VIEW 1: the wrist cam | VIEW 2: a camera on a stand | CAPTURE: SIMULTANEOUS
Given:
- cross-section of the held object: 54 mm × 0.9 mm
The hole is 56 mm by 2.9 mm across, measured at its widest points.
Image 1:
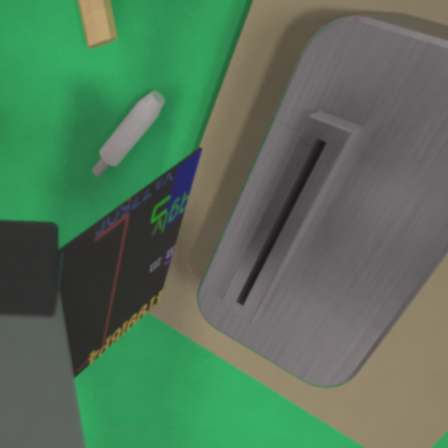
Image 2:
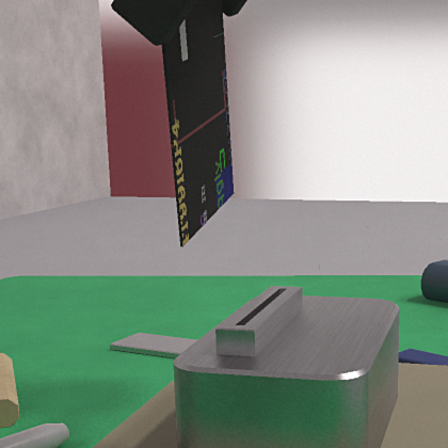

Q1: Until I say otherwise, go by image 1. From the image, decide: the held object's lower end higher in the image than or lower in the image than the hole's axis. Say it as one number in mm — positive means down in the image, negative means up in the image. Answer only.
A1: -13.8
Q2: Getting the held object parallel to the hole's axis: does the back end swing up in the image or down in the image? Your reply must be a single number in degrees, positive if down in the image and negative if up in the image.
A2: -8
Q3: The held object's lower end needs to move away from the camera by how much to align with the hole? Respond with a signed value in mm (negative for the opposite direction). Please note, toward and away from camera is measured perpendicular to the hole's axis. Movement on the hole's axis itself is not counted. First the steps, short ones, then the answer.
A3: Image 1: tip at (177, 233), hole at (276, 230)
Image 2: tip at (209, 218), hole at (263, 305)
Let g be the gap along the axis, d the offset away from image 1's camera, and s the offset downward in image 1
s ≈ -13.8 mm
In image 1 it looks 21.9 mm out along the axis: 0.43 g + 0.9 d + 0.07 s = 21.9
In image 2 it looks 29.5 mm out along the axis: 0.97 g - 0.14 d - 0.17 s = 29.5
Solving: g = 29.6 mm, d = 11.3 mm
Answer: -11.3
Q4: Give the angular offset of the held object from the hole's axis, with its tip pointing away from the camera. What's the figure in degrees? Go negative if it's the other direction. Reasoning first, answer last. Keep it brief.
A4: Tip at (177, 233)
50 mm back along its center line: (68, 323)
If it were straight, that would be at (70, 287)
The difference has a component of 22.5 px farther from the camera
At about 2.93 px/mm, that's 22.5 / 2.93 = 7.7 mm
Its back end leans asin(7.7 / 50) = 9° that way, so its tip points closer to the camera
Answer: -9
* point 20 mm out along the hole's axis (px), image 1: (248, 248)
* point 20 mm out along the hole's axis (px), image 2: (262, 247)
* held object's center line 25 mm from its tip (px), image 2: (203, 144)
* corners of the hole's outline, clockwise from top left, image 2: (235, 325), (279, 288), (287, 288), (243, 325)
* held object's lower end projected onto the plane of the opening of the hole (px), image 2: (212, 303)
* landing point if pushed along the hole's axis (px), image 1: (224, 209)
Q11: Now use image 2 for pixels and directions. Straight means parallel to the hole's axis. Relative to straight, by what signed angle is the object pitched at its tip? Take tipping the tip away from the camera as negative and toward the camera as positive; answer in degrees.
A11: -12°
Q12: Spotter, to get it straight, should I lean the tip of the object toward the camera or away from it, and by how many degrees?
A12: Toward the camera, 12°
